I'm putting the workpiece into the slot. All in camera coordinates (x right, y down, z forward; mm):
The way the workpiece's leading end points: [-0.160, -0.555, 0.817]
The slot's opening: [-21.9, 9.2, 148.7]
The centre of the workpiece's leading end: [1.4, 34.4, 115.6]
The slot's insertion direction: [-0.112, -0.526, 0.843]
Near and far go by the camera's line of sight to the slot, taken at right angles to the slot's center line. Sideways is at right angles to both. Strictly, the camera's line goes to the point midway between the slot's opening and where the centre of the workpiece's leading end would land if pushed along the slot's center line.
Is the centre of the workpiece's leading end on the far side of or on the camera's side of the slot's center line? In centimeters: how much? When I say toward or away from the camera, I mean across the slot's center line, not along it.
0.4 cm to the far side
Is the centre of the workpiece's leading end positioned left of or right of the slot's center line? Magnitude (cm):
1.8 cm right
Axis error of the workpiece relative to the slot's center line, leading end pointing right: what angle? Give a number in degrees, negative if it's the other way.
-3
